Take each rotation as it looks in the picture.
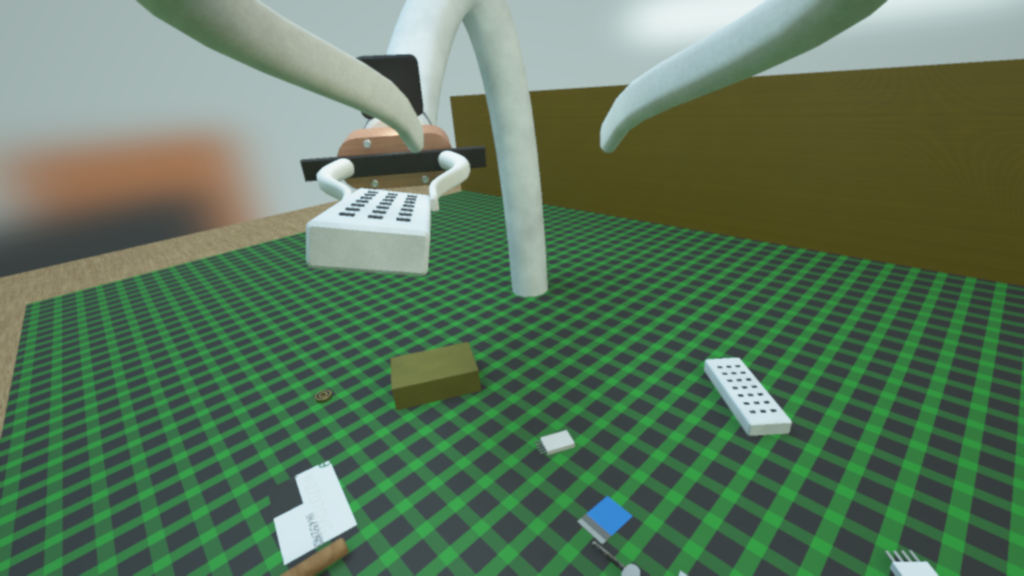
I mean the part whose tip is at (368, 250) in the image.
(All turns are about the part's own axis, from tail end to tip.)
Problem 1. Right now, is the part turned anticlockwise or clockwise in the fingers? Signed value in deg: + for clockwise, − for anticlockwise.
11

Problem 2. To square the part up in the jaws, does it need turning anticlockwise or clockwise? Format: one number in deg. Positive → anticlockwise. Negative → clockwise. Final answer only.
11
